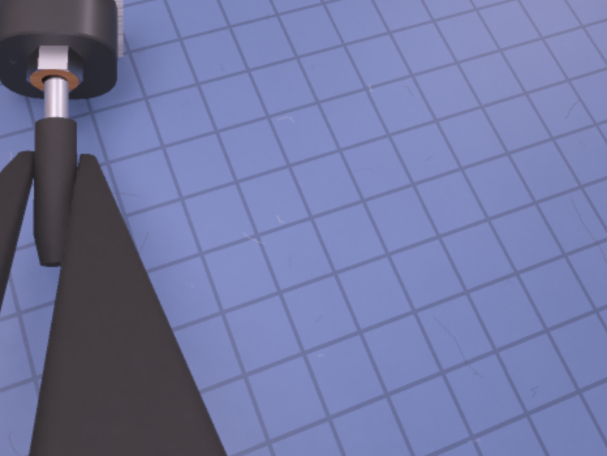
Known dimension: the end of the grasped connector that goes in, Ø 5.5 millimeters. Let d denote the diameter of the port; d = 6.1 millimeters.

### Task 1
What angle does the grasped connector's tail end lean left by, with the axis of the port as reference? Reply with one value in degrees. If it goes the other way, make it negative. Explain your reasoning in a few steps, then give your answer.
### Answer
Leading end at (56,80)
30 mm back along its center line: (55,205)
If it were straight, that would be at (49,201)
The difference has a component of 6.4 px right
At about 4.65 px/mm, that's 6.4 / 4.65 = 1.4 mm
Its tail end leans asin(1.4 / 30) = 3° that way, so its leading end points left
=> -3

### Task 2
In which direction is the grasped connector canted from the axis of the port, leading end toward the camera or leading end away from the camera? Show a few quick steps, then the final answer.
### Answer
Leading end at (56,80)
30 mm back along its center line: (55,205)
If it were straight, that would be at (49,201)
The difference has a component of 4.2 px away from the camera
At about 1.5 px/mm, that's 4.2 / 1.5 = 2.8 mm
Its tail end leans asin(2.8 / 30) = 5° that way, so its leading end points toward the camera
=> toward
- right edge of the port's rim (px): (67,81)
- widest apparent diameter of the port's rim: 26 px
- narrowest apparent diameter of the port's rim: 12 px
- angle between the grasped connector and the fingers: 42 degrees

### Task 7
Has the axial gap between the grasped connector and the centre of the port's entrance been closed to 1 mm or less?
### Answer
yes
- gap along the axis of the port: 0.3 mm
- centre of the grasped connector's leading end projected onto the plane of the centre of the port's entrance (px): (56,78)
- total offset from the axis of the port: 1.1 mm
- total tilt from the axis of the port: 6 degrees
